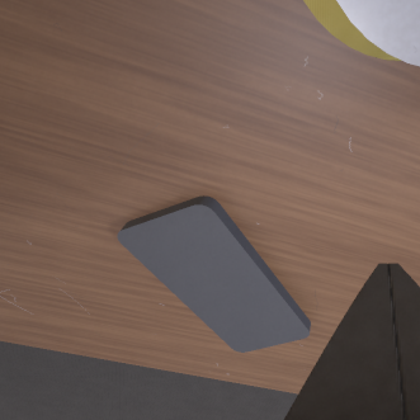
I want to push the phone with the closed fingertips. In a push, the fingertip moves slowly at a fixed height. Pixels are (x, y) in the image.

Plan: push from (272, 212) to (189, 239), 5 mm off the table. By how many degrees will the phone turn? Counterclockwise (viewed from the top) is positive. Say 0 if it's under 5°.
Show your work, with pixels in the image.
In the image, it goes mostly left.
The center of mass is at (226, 286).
The push's line passes above the center of mass.
Pushing left, above the center of mass, turns it counterclockwise.
Answer: 21
